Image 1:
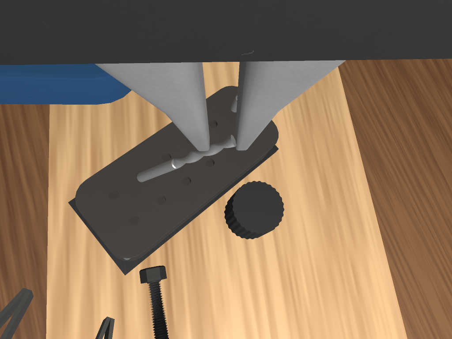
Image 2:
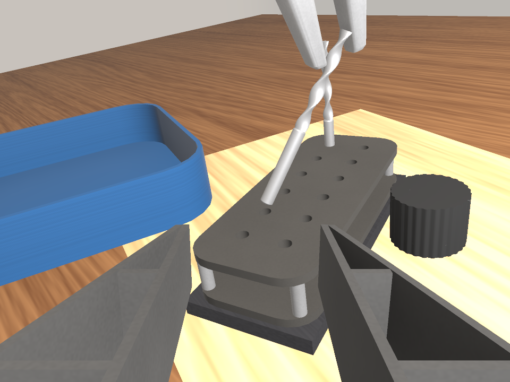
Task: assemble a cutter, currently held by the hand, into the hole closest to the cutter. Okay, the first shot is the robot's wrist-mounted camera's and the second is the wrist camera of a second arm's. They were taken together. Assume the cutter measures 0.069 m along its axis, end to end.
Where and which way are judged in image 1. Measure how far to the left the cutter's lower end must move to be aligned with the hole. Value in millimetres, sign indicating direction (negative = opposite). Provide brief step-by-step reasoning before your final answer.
Lower end at (140, 177), hole at (140, 175)
Gap along the axis ≈ 5.4 mm
Pushed straight in, it lands at (140, 180)
Its miss has a component of 0.3 px to the left
Scale that way ≈ 1.89 px/mm
Offset = 0.3 / 1.89 = 0.2 mm
Answer: -0.2
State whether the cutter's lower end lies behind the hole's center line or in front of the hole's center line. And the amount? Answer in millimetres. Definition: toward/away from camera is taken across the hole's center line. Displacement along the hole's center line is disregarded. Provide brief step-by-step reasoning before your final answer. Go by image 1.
Image 1: lower end at (140, 177), hole at (140, 175)
Image 2: lower end at (266, 202), hole at (264, 211)
Let g be the gap along the axis, d the offset away from image 1's camera, and s the offset to the right in image 1
s ≈ -0.2 mm
In image 1 it looks -1.2 mm out along the axis: 0.3 g + 0.95 d = -1.2
In image 2 it looks 3.3 mm out along the axis: 0.87 g + 0.46 d + 0.19 s = 3.3
Solving: g = 5.4 mm, d = -3.0 mm
Answer: 3.0 mm in front
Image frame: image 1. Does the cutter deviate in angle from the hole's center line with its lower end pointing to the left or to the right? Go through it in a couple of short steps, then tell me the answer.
Lower end at (140, 177)
50 mm back along its center line: (202, 152)
If it were straight, that would be at (139, 141)
The difference has a component of 64.3 px to the right
At about 2.39 px/mm, that's 64.3 / 2.39 = 26.9 mm
Its rear end leans asin(26.9 / 50) = 33° that way, so its lower end points to the left
Answer: Left
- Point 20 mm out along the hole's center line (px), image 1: (140, 163)
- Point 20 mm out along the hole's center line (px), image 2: (258, 166)
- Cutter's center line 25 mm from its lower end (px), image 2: (293, 144)
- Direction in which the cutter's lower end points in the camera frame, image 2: [-0.40, 0.88, 0.25]
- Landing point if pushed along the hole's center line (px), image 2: (267, 214)
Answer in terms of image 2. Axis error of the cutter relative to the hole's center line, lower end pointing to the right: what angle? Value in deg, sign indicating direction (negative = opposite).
-31
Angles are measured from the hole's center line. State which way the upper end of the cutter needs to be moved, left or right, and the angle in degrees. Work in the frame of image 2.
Left, 31 degrees
